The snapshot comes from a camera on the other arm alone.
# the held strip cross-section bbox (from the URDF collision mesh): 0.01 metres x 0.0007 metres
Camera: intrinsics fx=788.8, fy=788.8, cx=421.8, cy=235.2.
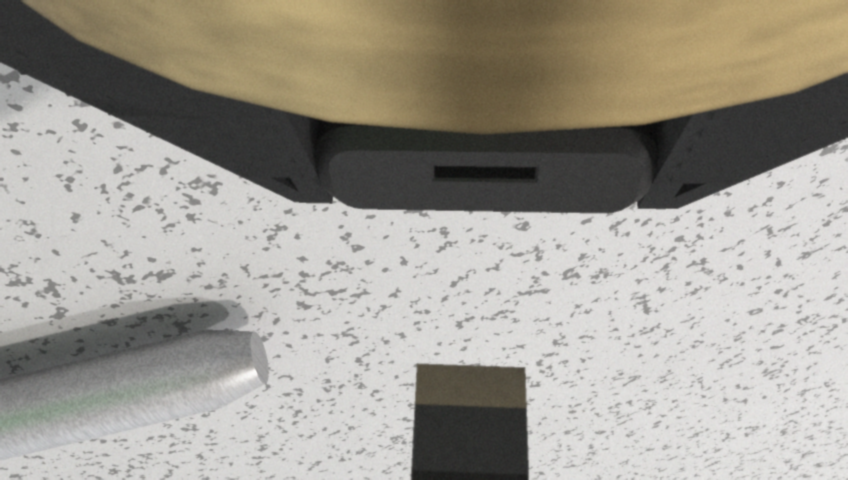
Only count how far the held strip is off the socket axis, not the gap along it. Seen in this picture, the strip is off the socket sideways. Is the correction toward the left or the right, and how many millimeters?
Toward the right, 0.9 mm

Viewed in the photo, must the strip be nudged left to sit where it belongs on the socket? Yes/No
No

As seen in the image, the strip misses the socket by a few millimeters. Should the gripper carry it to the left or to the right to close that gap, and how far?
To the right, 0.9 mm

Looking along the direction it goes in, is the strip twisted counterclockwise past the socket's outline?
No.

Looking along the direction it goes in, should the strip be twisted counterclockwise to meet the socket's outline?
Yes.

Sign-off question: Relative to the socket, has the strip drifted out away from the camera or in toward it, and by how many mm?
In toward the camera, 1.3 mm
